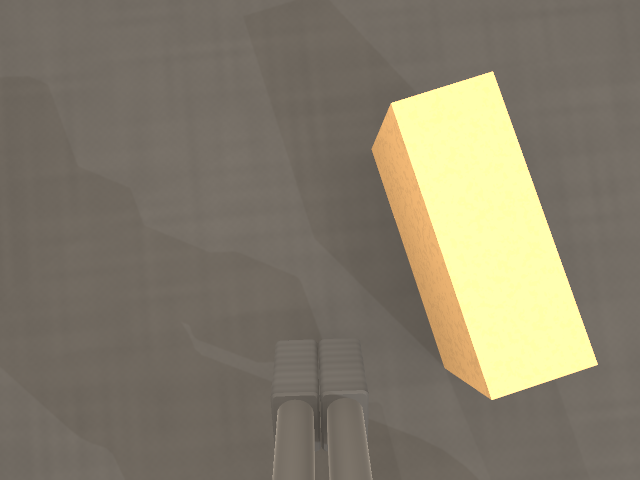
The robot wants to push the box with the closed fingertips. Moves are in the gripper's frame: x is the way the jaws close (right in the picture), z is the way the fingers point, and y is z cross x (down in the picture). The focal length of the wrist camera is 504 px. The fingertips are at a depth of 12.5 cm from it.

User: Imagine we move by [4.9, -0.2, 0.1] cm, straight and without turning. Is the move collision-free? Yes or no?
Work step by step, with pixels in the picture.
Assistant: Path of the gripper's tip: [318, 366] to [512, 349]
Height above the table: 1.2 cm to 1.2 cm
After 2.2 cm, a finger hits the box at [448, 334].
Answer: No

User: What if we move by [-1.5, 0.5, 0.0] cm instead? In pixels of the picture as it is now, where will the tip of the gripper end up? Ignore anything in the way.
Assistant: [260, 383]
